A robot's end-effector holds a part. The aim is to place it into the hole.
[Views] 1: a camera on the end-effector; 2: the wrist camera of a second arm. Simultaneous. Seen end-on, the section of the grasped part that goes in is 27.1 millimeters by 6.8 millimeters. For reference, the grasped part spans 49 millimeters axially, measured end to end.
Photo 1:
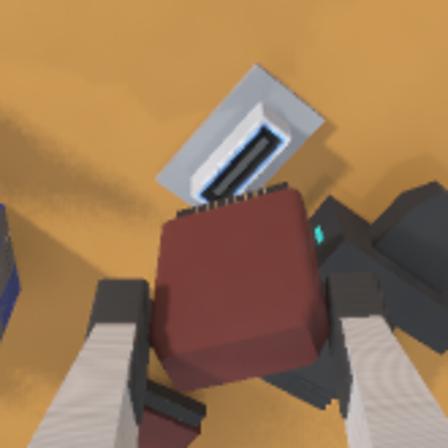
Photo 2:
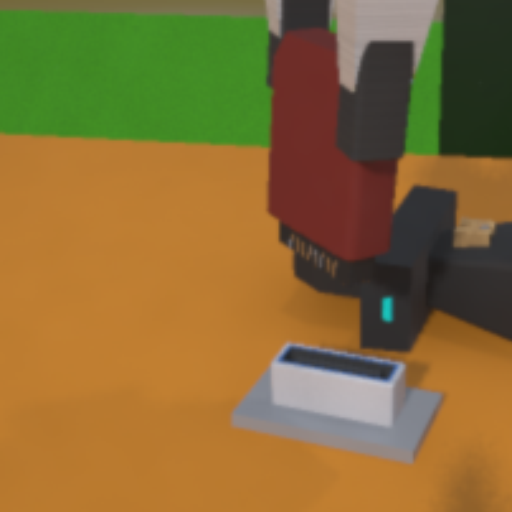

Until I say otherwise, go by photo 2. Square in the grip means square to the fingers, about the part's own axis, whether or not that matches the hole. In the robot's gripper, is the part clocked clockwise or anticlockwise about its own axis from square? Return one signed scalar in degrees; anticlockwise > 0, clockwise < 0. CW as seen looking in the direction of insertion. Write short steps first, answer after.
Across its tip, its midline runs from (311, 263) to (335, 257)
Square in the fingers, that would run from (309, 262) to (337, 259)
So it's rolled about 16° anticlockwise
So: 16
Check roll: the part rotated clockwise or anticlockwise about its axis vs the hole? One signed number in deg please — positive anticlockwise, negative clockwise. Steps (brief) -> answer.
Across its tip, its midline runs from (311, 263) to (335, 257)
Matched to the hole, that would run from (318, 266) to (329, 255)
So it's rolled about 32° clockwise
So: -32
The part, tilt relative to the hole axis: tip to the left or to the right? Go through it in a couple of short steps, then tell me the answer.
Tip at (323, 260)
30 mm back along its center line: (333, 133)
If it were straight, that would be at (321, 133)
The difference has a component of 11.3 px to the right
At about 4.67 px/mm, that's 11.3 / 4.67 = 2.4 mm
Its back end leans asin(2.4 / 30) = 5° that way, so its tip points to the left
So: Left
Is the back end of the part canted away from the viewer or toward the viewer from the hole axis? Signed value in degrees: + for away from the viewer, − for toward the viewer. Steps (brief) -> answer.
If it were straight, the part would be seen about 65° from end-on
It's seen about 65° from end-on
Its back end leans 65 - 65 = 0°
So: 0
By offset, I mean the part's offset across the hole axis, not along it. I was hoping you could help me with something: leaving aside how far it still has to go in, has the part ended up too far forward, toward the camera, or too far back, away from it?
forward
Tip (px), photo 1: (235, 207)
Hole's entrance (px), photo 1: (240, 168)
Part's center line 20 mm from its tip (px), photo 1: (236, 260)
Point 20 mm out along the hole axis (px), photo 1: (244, 203)
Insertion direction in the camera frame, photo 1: [-0.05, -0.41, 0.91]
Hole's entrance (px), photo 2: (337, 363)
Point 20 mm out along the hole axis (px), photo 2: (337, 289)
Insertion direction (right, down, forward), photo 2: [0.02, 0.89, 0.45]
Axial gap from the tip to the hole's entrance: 29.2 mm
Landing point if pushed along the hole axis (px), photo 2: (325, 371)
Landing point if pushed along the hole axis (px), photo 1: (231, 155)
